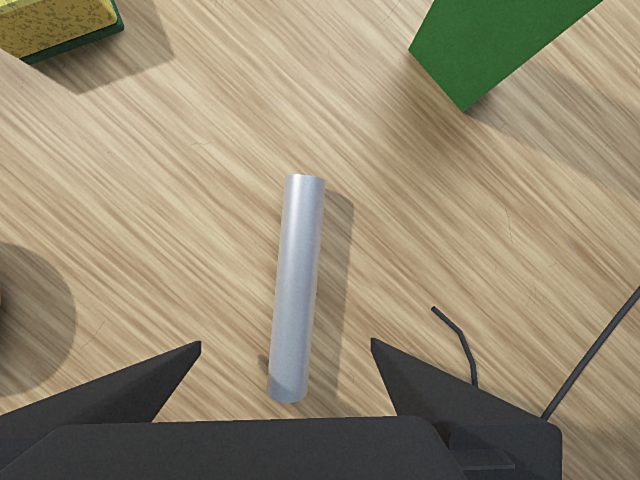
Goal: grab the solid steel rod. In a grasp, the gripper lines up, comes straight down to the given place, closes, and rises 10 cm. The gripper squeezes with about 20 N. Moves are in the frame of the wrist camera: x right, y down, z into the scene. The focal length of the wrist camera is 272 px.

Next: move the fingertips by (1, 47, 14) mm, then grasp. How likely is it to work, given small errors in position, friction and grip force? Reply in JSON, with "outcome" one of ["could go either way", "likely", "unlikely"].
{"outcome": "unlikely"}
